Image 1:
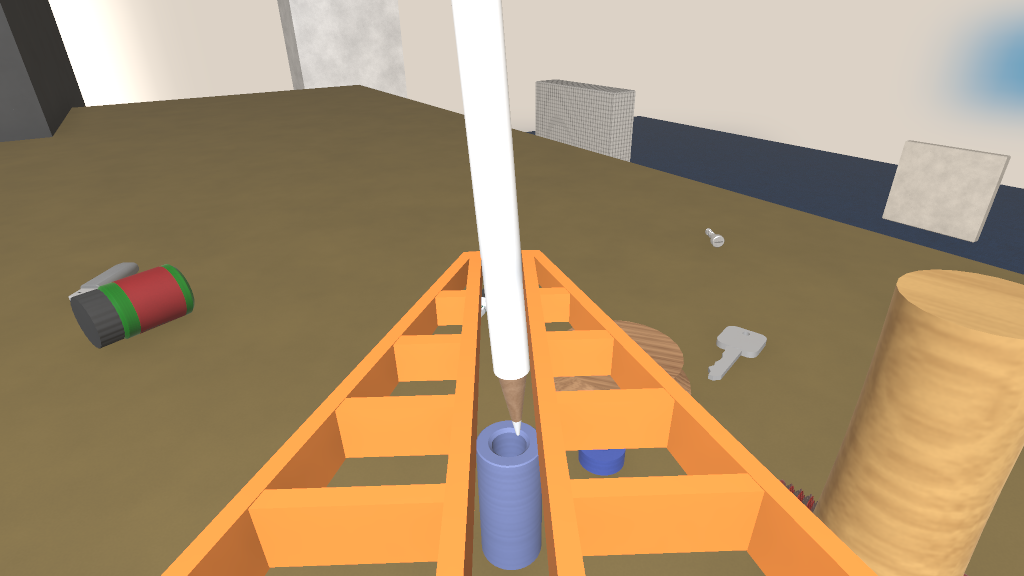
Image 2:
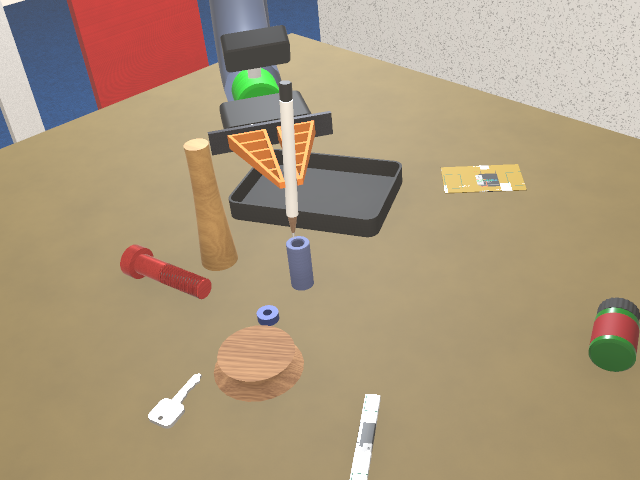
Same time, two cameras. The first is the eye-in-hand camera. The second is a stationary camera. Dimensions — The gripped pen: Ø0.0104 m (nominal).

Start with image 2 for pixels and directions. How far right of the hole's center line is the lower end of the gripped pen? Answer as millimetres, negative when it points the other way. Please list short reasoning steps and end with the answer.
Bottom at (293, 237), hole at (297, 242)
Gap along the axis ≈ 4.8 mm
Pushed straight in, it lands at (294, 242)
Its miss has a component of 3.4 px left
Scale that way ≈ 1.13 px/mm
Offset = 3.4 / 1.13 = 3.0 mm
Answer: -3.0

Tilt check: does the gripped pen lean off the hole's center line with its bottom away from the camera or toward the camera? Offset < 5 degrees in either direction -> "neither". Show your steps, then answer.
Bottom at (293, 237)
50 mm back along its center line: (290, 188)
If it were straight, that would be at (287, 189)
The difference has a component of 0.6 px away from the camera
At about 0.62 px/mm, that's 0.6 / 0.62 = 1.0 mm
Its top leans asin(1.0 / 50) = 1° that way, so its bottom points toward the camera
Answer: neither

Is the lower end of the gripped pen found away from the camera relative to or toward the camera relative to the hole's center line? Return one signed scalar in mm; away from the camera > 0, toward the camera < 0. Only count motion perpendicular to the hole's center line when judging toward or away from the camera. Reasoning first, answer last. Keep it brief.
Image 2: bottom at (293, 237), hole at (297, 242)
Image 1: bottom at (518, 434), hole at (509, 441)
Let g be the gap along the axis, d the offset away from image 2's camera, and s the offset to the right in image 2
s ≈ -3.0 mm
In image 2 it looks 4.9 mm out along the axis: 0.81 g + 0.58 d = 4.9
In image 1 it looks 2.2 mm out along the axis: 0.74 g - 0.67 d + 0.08 s = 2.2
Solving: g = 4.8 mm, d = 1.7 mm
Answer: +1.7
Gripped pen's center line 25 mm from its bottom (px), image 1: (511, 367)
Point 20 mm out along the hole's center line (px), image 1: (507, 390)
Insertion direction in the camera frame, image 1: [0.02, 0.89, 0.45]
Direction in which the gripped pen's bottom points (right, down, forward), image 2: [0.02, 0.82, 0.57]
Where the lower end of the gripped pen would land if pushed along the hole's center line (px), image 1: (518, 446)

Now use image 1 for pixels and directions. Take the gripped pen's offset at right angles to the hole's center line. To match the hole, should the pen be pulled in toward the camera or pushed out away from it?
Pushed out

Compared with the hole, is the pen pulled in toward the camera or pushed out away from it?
Pulled in
